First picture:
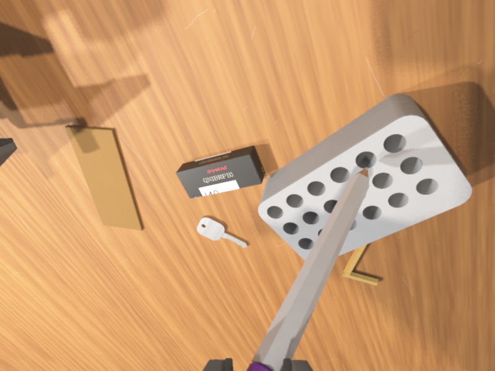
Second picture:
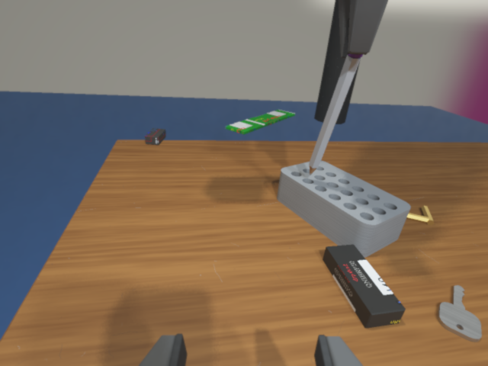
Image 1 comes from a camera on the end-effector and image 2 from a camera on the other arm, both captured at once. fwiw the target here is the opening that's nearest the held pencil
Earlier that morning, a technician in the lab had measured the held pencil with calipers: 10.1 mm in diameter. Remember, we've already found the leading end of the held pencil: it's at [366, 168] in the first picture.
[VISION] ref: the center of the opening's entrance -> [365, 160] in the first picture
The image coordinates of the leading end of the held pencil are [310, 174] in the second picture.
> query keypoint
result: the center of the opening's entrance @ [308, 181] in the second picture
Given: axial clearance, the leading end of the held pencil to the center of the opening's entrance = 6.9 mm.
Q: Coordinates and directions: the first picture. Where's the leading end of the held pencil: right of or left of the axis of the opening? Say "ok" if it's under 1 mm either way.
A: ok

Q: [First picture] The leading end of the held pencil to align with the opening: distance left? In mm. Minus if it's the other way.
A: -0.3

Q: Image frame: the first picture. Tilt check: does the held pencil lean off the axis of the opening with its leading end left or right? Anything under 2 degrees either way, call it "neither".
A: Right

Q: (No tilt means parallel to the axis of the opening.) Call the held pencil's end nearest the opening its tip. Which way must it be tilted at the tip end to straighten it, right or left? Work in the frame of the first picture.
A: left
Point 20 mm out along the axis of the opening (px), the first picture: [369, 180]
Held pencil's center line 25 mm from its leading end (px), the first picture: [353, 195]
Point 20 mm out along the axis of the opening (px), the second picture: [311, 162]
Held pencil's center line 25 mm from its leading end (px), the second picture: [317, 155]
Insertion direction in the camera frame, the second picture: [-0.07, 0.89, 0.45]
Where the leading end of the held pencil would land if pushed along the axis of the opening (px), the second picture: [308, 181]
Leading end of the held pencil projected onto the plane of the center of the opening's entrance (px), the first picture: [365, 161]
